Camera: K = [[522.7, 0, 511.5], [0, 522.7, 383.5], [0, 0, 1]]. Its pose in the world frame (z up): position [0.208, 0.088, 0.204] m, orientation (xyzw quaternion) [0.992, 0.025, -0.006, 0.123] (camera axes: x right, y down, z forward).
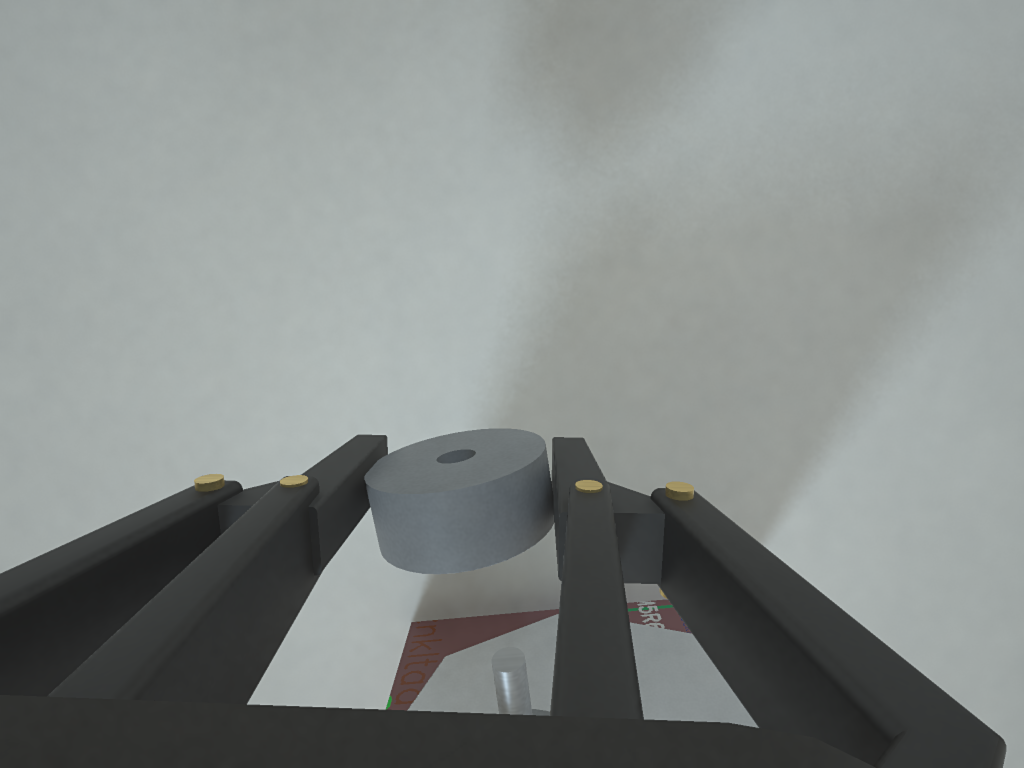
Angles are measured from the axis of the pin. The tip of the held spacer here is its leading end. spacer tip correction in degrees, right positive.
-1.7
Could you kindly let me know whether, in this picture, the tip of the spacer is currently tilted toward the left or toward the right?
The tip is tilted toward the right.
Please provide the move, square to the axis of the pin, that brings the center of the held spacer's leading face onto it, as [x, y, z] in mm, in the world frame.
[4.5, 0.8, 0.0]
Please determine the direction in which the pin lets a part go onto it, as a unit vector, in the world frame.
[0.16, -0.99, 0.00]
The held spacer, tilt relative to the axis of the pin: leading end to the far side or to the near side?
near side
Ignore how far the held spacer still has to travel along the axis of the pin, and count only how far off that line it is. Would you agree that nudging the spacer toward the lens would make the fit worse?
No
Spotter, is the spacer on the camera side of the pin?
No
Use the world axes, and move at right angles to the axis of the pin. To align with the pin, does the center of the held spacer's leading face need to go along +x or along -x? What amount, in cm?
+x, 0.45 cm
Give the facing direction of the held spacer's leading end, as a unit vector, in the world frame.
[0.20, -0.98, 0.05]
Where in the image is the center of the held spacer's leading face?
[468, 525]
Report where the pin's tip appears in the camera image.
[508, 659]
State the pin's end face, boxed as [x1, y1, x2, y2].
[491, 646, 524, 672]
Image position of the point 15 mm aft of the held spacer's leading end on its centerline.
[457, 462]
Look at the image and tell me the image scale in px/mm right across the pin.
4.2
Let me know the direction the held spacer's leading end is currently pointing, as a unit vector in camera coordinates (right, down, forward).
[0.15, 0.97, 0.19]
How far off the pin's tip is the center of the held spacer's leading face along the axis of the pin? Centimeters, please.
3.65 cm
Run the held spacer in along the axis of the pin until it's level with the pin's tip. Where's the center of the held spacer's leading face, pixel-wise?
[489, 660]
